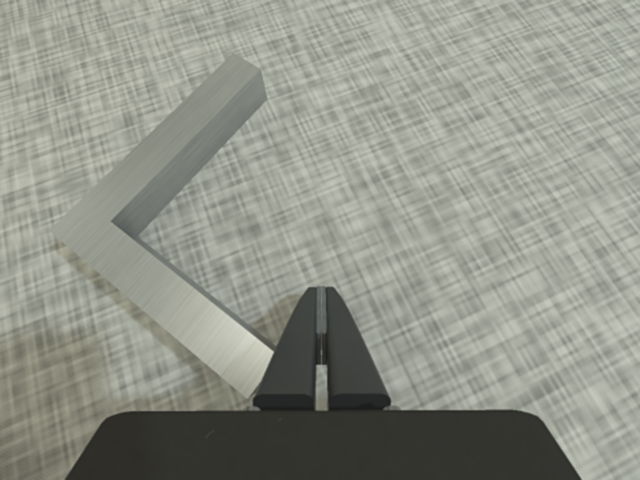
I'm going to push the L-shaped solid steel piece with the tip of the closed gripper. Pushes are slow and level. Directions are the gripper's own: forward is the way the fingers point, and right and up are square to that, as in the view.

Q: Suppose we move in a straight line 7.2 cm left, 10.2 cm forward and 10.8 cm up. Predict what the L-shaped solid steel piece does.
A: It slides, and turns counterclockwise by about 30° (seen from above).
